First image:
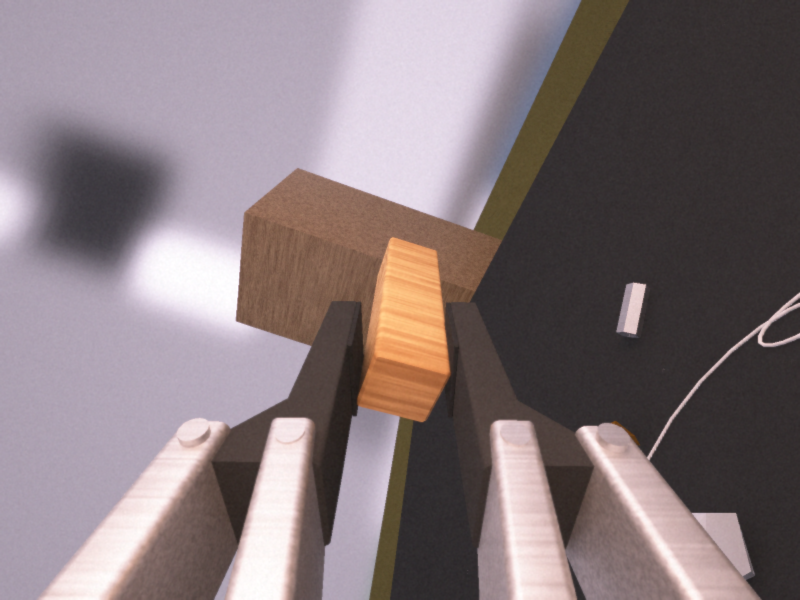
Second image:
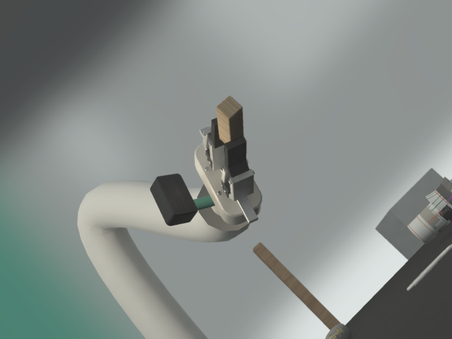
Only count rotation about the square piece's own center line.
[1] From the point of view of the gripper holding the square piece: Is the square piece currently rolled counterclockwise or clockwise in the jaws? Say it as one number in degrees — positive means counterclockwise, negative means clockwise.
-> -18
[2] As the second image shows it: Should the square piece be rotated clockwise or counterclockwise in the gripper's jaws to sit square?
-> Clockwise
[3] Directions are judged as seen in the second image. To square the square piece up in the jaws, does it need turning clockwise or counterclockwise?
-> Clockwise
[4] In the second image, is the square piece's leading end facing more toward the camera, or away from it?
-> Toward
